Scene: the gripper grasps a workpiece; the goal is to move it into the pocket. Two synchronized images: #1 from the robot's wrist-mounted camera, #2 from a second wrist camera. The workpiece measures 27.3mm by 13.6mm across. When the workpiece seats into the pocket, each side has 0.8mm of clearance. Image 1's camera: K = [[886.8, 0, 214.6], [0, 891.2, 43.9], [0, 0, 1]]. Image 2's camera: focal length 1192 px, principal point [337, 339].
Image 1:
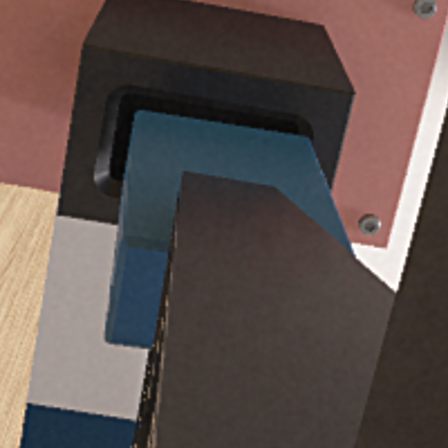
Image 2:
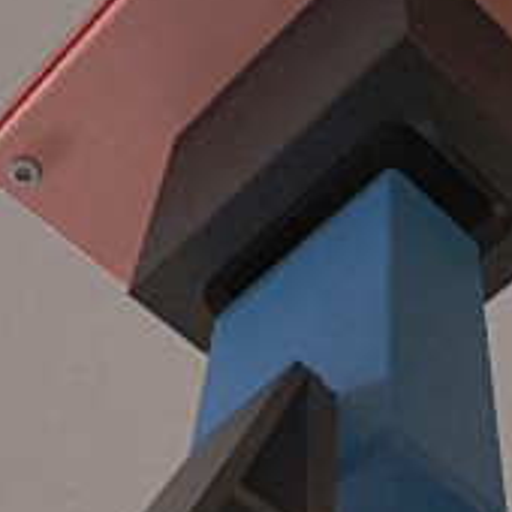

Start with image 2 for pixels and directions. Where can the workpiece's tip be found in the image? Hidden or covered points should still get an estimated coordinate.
[343, 280]

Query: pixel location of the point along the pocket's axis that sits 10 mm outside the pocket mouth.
[355, 307]

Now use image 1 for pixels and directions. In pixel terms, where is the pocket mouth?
[203, 156]

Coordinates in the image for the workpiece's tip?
[215, 162]

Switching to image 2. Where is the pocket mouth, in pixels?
[355, 258]

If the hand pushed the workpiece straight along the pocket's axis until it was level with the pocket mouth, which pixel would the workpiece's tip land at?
[344, 271]

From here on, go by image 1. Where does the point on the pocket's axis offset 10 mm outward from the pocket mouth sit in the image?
[202, 183]

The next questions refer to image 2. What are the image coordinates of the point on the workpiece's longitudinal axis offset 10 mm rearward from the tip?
[340, 334]

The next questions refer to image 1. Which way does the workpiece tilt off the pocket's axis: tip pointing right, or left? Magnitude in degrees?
2.7 deg left

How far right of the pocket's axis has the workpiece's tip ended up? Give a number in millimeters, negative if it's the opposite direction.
+2.0

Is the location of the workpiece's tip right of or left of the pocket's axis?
Right

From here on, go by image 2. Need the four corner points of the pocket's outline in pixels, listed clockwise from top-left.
[214, 296], [404, 124], [502, 218], [313, 375]

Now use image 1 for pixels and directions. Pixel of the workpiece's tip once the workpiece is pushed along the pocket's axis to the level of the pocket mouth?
[215, 157]

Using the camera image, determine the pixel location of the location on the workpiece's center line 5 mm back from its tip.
[217, 175]

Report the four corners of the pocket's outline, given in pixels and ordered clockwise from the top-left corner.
[119, 95], [302, 127], [283, 214], [105, 184]

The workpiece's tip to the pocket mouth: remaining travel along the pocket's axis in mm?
2.0 mm
